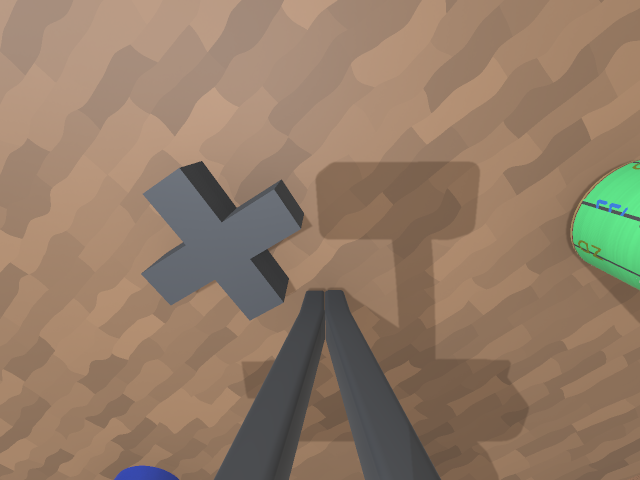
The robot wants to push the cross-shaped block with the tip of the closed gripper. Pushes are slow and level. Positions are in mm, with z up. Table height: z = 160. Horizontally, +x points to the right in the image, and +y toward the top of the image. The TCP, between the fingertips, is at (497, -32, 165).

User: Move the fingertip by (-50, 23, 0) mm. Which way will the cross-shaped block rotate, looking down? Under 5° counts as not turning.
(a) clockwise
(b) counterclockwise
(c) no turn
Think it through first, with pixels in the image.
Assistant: The push goes from (324, 305) to (224, 265).
In the image, it goes mostly left.
The center of mass is at (226, 242). Projected to the push's height, it's at (230, 237).
The push's line passes below the center of mass.
Pushing left, below the center of mass, turns it clockwise.
Answer: a
